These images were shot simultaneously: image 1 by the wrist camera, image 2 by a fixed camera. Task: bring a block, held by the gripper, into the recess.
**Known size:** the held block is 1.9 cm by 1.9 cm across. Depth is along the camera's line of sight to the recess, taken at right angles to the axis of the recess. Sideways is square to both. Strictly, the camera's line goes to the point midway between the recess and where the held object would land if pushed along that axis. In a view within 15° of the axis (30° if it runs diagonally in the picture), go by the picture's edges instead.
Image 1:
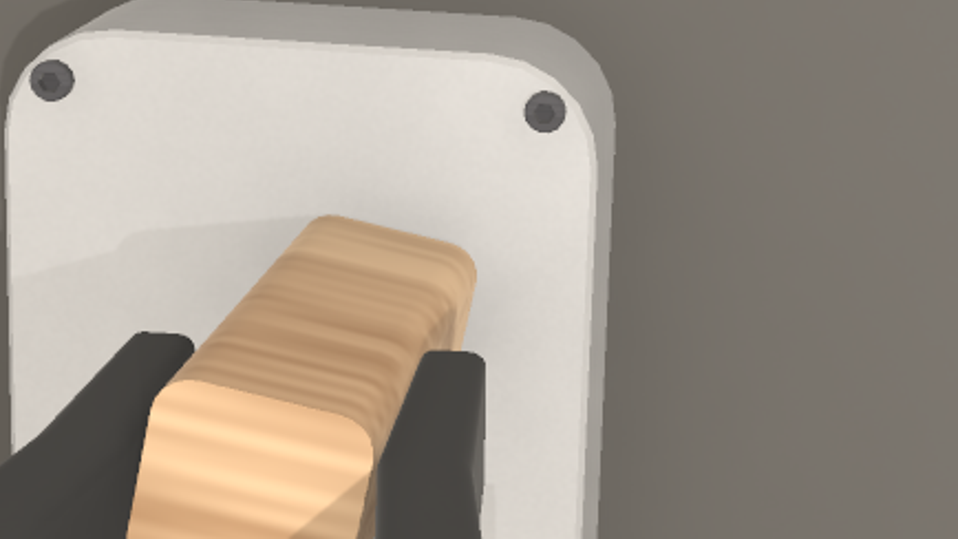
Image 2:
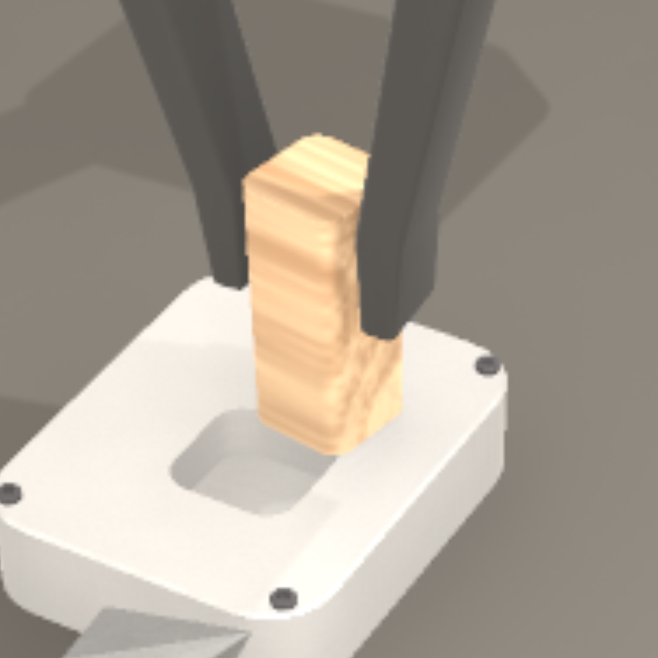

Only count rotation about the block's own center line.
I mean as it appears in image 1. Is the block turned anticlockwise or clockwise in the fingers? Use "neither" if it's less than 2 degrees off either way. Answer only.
clockwise

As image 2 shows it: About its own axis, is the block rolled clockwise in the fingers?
yes
